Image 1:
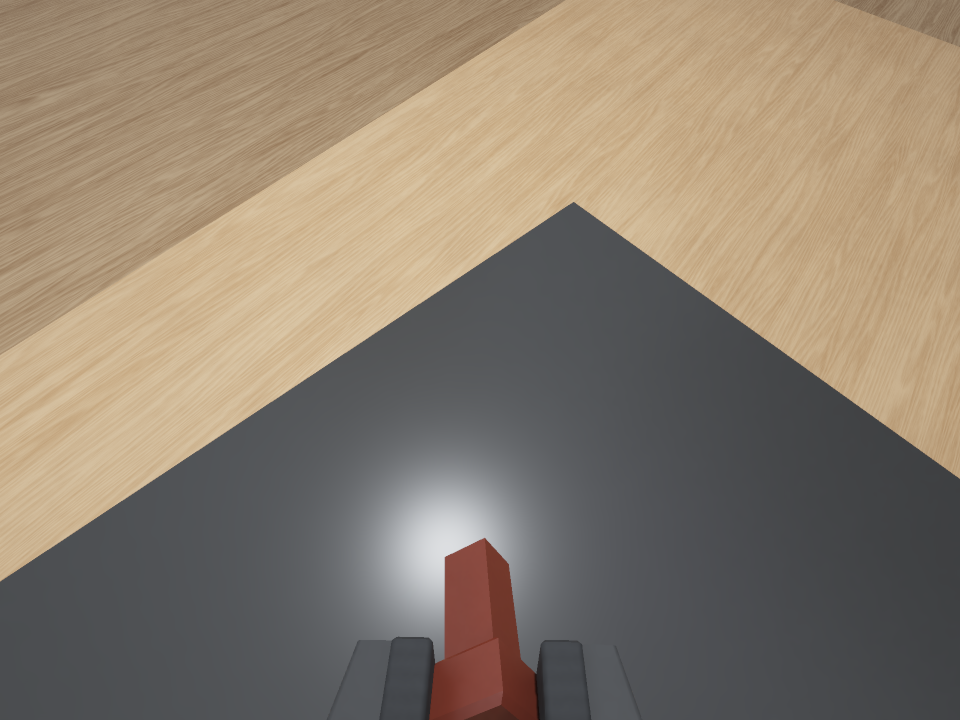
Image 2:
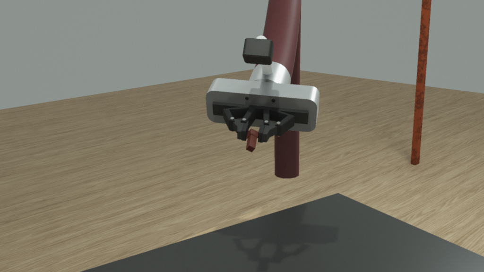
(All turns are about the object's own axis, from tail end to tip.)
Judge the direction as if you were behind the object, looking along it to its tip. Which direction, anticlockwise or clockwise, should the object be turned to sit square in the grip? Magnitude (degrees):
Clockwise, 32°
